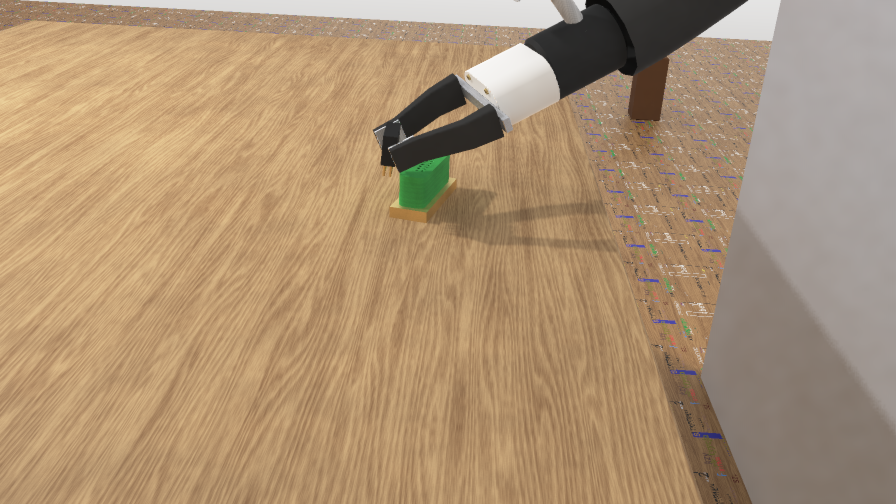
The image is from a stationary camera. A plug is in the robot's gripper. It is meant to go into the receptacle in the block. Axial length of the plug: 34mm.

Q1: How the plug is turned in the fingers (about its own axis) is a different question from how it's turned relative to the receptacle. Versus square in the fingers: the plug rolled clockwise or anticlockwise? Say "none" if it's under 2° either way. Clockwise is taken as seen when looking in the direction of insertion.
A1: Clockwise
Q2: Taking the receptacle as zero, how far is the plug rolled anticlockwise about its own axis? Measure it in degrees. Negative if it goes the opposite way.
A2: 16
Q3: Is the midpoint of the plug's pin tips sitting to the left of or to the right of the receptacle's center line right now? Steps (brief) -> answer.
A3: Lower end at (388, 169), receptacle at (424, 165)
Gap along the axis ≈ 7.6 mm
Pushed straight in, it lands at (388, 178)
Its miss has a component of 36.1 px to the left
Scale that way ≈ 1.23 px/mm
Offset = 36.1 / 1.23 = 29.3 mm
So: Left
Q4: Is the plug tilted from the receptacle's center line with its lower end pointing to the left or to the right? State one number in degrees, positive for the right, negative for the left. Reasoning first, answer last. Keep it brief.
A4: Lower end at (388, 169)
30 mm back along its center line: (391, 134)
If it were straight, that would be at (388, 133)
The difference has a component of 3.1 px to the right
At about 1.29 px/mm, that's 3.1 / 1.29 = 2.4 mm
Its rear end leans asin(2.4 / 30) = 5° that way, so its lower end points to the left
So: -5
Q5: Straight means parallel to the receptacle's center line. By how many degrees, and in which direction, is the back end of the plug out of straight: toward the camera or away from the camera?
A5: 4°, toward the camera
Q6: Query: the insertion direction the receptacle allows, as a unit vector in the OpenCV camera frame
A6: [-0.04, 0.90, 0.43]
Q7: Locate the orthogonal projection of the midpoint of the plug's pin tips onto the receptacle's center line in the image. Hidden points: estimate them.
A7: (424, 156)
